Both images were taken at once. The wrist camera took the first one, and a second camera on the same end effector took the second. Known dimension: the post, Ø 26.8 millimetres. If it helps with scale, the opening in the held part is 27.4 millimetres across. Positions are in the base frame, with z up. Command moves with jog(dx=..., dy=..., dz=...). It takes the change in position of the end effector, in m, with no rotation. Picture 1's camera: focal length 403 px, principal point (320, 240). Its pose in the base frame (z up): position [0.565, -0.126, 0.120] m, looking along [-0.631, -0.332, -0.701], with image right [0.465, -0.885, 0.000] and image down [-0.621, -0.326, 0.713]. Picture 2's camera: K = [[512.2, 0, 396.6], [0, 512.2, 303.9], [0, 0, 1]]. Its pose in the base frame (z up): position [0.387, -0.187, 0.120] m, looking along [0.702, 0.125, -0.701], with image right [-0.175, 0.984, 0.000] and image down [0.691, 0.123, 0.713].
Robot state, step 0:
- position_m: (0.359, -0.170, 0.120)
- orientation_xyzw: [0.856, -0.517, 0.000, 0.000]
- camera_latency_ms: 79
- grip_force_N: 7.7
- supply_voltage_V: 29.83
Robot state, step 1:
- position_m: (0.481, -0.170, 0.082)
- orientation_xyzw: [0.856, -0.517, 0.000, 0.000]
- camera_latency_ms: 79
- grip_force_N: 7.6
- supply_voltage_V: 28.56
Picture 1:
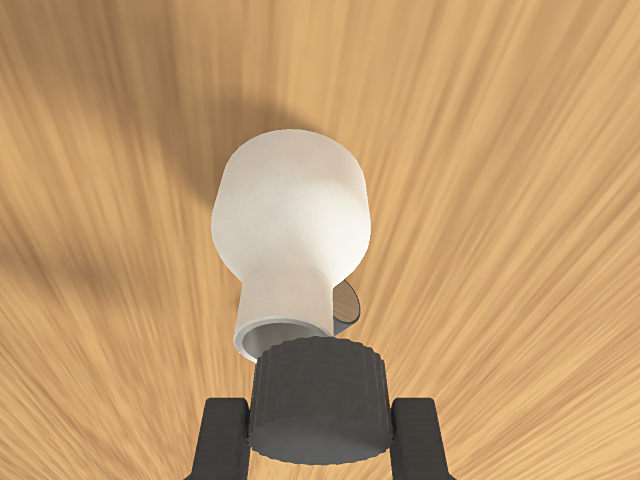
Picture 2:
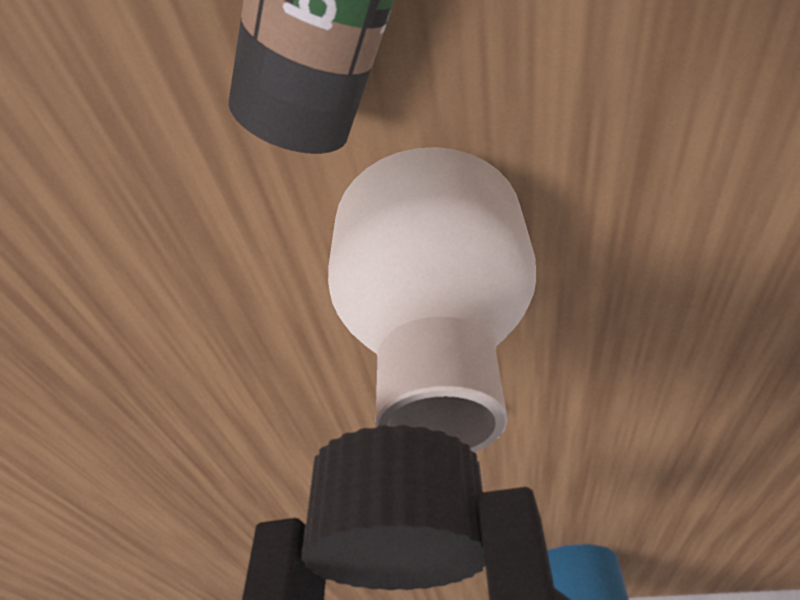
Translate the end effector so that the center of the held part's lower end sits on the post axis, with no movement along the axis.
jog(dx=-0.005, dy=0.008, dz=0.000)
